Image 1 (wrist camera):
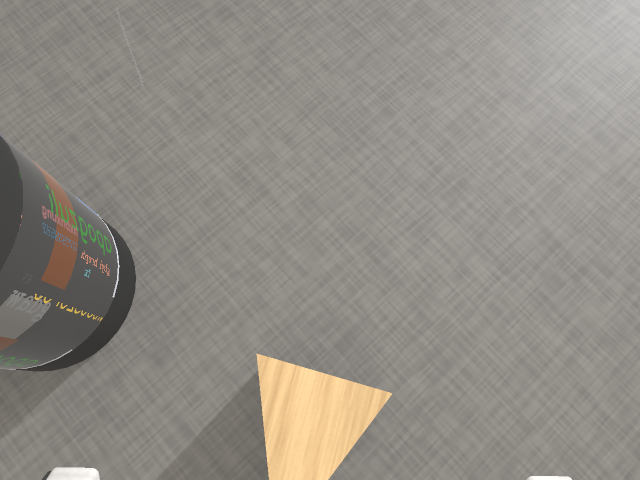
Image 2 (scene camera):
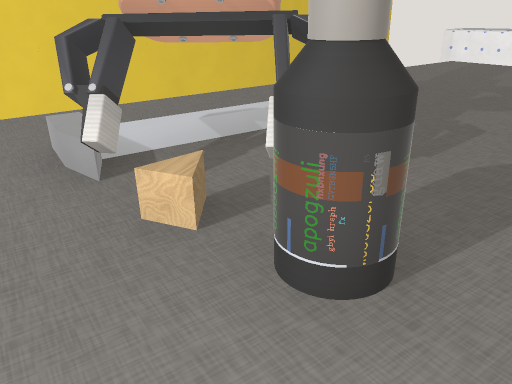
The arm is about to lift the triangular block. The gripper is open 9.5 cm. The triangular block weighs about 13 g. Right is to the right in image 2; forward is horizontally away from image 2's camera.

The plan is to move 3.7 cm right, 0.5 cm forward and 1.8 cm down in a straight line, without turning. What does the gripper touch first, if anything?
Nothing
